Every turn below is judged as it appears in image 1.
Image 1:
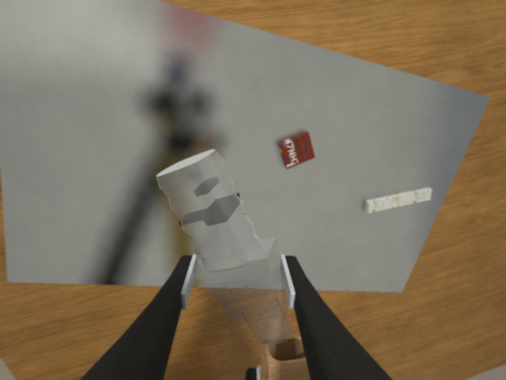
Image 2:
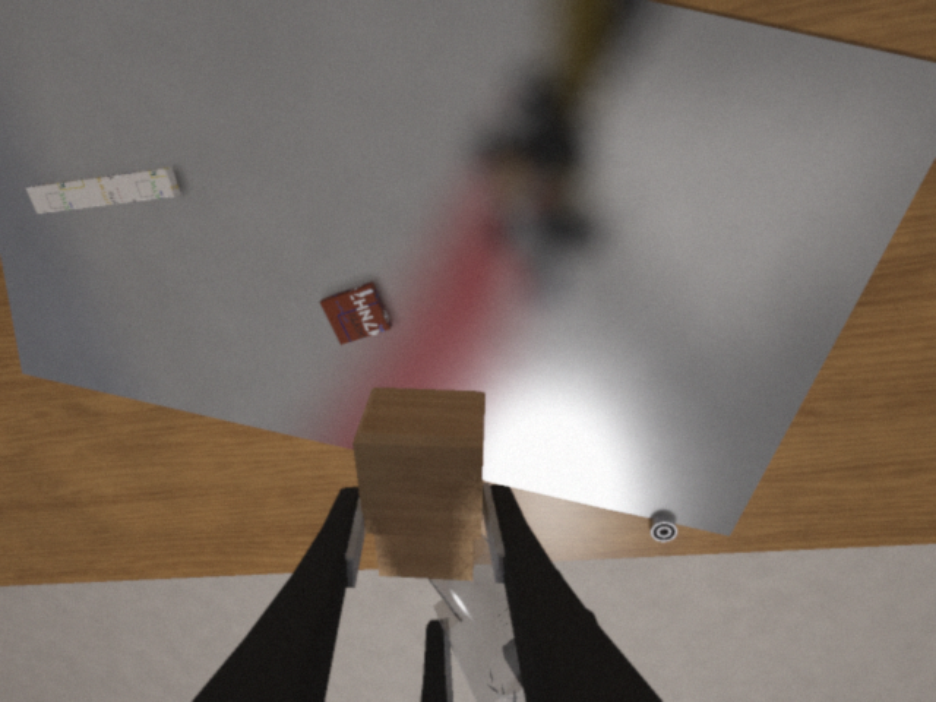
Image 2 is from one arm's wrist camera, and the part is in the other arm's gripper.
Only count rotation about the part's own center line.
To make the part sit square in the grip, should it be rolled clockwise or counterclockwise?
counterclockwise

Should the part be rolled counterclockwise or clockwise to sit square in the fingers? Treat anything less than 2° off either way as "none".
counterclockwise
